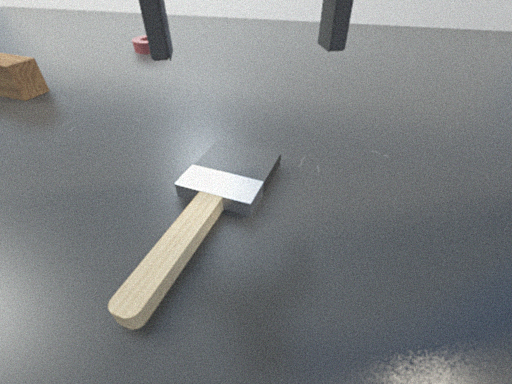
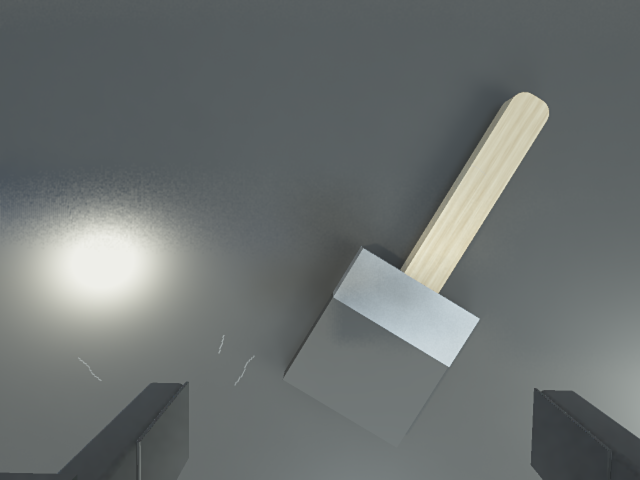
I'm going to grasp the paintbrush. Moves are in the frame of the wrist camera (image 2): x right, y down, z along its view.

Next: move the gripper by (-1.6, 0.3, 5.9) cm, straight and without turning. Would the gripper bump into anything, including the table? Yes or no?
No

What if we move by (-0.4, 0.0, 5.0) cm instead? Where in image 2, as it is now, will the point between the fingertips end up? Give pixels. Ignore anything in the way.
(337, 371)

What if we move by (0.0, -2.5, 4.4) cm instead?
(349, 307)
